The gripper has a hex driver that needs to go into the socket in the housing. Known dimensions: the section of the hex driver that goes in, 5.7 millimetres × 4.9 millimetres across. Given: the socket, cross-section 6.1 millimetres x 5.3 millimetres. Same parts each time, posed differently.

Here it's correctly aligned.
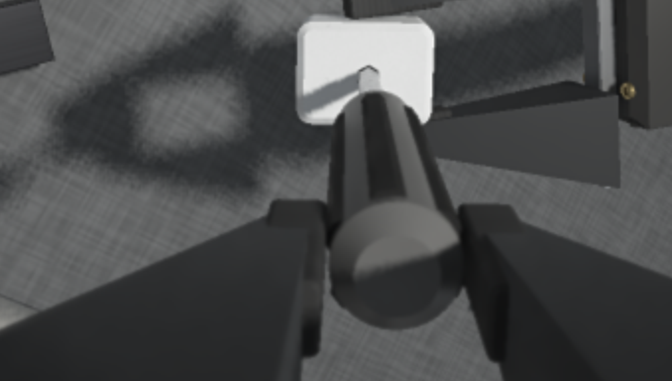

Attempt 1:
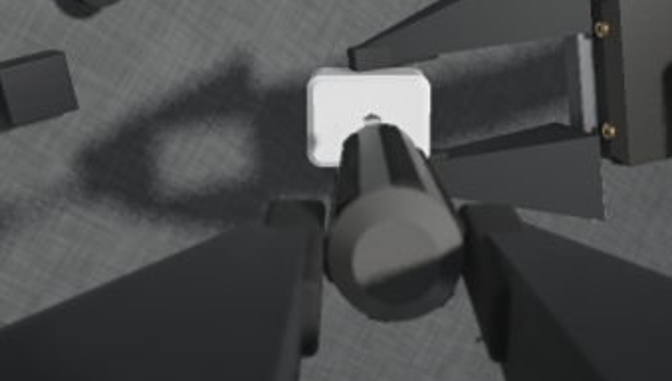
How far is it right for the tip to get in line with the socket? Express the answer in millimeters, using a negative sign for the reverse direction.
0.1

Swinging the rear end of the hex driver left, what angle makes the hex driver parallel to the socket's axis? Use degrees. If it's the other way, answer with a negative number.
-0.4

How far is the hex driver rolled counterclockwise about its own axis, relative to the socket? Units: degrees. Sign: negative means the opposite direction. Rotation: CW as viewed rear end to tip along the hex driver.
-20.2
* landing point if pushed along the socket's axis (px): (371, 112)
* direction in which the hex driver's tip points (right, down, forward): [0.05, -0.08, 1.00]

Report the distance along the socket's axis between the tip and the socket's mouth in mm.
Unclear when looking along the axis: probably 22 to 49 mm. A look from the side would settle it.

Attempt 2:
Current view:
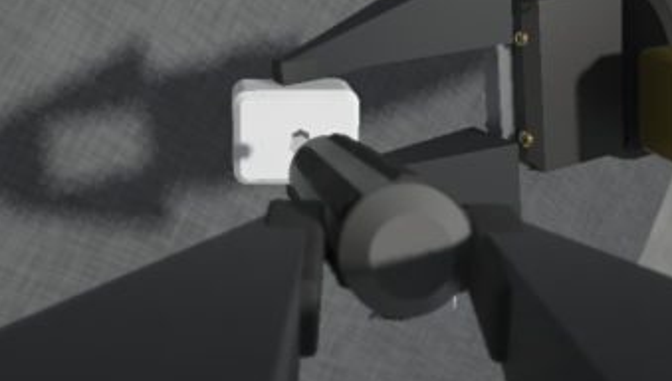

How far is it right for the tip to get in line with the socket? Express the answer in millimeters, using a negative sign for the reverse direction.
2.2

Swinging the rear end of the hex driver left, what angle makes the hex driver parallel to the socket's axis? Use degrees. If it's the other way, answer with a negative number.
0.4

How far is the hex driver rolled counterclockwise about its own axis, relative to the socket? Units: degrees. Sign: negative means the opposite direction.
-15.3
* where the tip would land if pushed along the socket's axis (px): (292, 127)
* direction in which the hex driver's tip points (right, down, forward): [-0.12, -0.05, 0.99]

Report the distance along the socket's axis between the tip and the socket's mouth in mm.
Unclear when looking along the axis: probably 16 to 42 mm. A look from the side would settle it.

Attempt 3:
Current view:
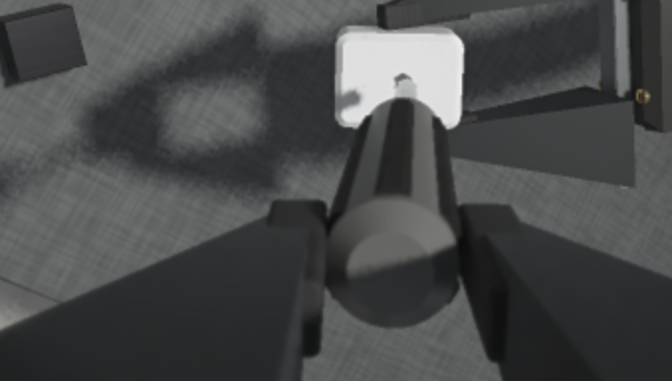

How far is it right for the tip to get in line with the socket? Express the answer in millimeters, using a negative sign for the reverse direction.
0.1

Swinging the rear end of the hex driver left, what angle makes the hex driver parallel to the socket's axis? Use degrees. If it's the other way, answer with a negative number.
-4.7

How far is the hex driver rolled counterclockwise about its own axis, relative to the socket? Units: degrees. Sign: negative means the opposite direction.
-6.6
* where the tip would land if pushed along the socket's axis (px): (402, 75)
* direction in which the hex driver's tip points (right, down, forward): [0.11, -0.17, 0.98]

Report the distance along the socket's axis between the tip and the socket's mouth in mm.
Unclear when looking along the axis: probably 15 to 42 mm. A look from the side would settle it.

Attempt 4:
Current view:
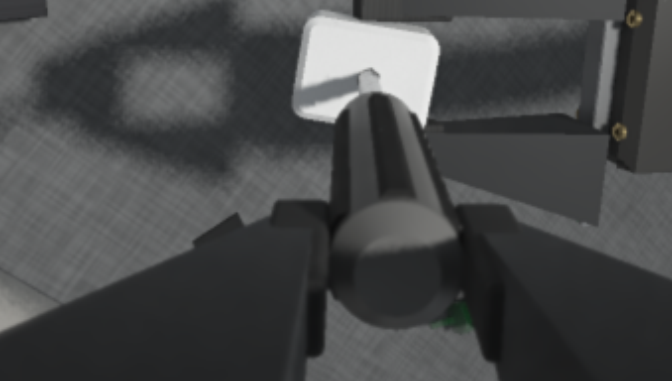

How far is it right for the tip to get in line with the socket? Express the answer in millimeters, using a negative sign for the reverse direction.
0.0

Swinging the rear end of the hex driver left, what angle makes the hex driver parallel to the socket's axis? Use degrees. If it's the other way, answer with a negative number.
0.0

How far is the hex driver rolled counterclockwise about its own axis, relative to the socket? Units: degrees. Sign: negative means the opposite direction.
0.0
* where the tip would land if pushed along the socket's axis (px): (368, 79)
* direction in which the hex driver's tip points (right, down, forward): [0.03, -0.19, 0.98]

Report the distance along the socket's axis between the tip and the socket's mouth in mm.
Unclear when looking along the axis: probably 0 to 21 mm. A look from the side would settle it.
